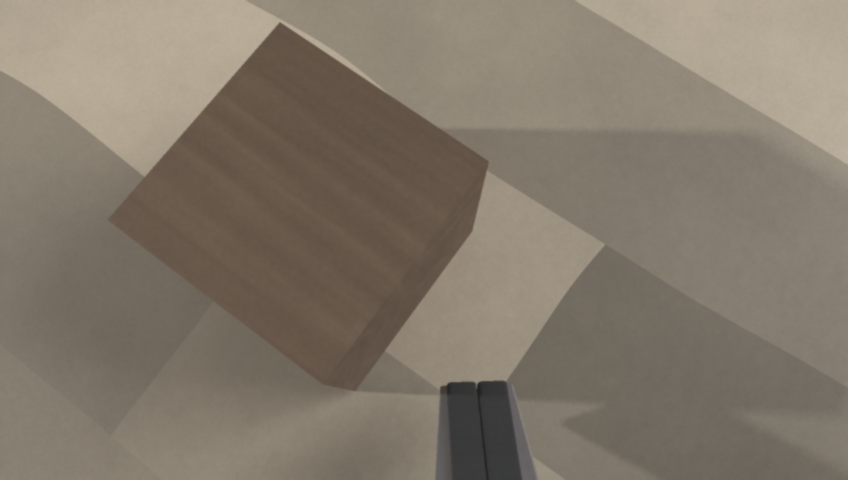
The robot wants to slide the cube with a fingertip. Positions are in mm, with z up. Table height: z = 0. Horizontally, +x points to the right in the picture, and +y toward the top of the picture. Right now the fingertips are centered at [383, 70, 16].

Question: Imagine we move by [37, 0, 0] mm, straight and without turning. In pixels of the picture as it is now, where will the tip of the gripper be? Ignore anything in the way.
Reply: [645, 401]

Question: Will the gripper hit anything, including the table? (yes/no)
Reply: no
